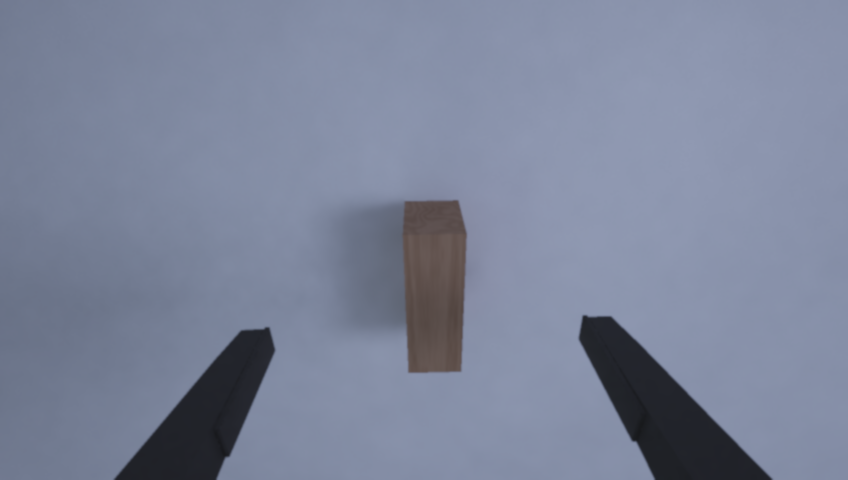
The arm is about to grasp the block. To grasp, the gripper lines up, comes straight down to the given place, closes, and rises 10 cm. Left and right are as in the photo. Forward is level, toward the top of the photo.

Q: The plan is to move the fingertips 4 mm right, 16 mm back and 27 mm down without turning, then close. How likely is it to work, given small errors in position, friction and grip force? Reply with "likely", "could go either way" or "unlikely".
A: likely

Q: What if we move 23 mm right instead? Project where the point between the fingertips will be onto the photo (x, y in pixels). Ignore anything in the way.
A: [500, 331]
